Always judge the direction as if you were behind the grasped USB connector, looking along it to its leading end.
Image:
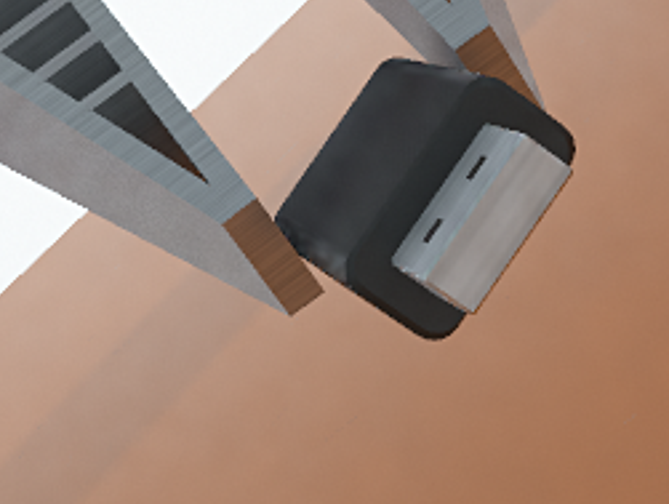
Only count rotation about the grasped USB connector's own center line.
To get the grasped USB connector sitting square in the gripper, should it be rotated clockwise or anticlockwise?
Anticlockwise
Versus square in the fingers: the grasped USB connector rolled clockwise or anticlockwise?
Clockwise
